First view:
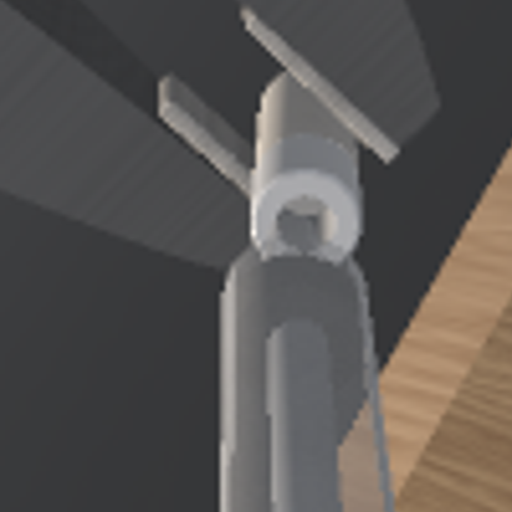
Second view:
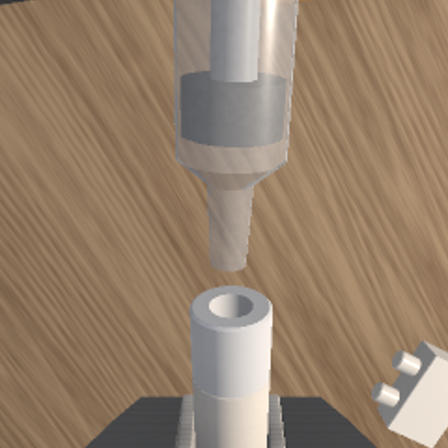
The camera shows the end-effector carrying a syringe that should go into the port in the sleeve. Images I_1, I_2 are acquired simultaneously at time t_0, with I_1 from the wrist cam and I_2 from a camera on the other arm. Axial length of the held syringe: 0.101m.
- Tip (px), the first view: (291, 233)
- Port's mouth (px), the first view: (305, 224)
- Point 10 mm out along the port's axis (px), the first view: (305, 262)
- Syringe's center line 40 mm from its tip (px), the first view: (304, 460)
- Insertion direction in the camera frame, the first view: [-0.01, -0.50, 0.86]
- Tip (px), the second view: (228, 263)
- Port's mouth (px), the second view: (231, 305)
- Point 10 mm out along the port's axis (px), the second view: (231, 238)
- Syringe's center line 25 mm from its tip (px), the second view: (234, 48)
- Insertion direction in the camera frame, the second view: [0.00, 0.84, 0.54]
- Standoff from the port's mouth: 7.6 mm
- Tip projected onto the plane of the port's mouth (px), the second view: (228, 315)
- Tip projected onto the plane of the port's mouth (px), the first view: (292, 206)

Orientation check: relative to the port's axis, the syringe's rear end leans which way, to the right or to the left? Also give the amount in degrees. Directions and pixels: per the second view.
Right, 2 degrees

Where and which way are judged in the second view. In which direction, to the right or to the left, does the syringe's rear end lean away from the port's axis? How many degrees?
Right, 2 degrees

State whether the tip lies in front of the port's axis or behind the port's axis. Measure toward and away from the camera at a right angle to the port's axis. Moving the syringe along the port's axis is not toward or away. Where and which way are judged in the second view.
In front

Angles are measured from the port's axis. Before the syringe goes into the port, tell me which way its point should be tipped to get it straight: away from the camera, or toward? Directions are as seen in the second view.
Away

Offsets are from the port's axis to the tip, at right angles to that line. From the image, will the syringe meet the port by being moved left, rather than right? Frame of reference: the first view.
No

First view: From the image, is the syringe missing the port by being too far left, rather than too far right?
Yes

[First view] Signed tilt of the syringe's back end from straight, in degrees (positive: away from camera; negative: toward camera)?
+4°
